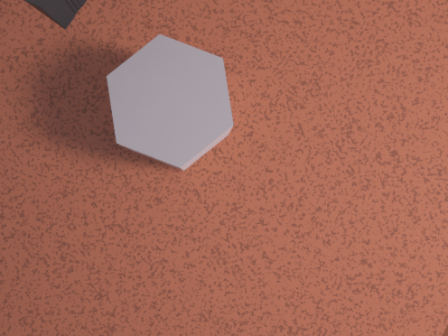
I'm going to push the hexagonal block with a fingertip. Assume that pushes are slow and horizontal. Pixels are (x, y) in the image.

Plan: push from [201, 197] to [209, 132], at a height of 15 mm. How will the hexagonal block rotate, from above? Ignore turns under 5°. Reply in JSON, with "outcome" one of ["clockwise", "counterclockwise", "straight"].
{"outcome": "counterclockwise"}
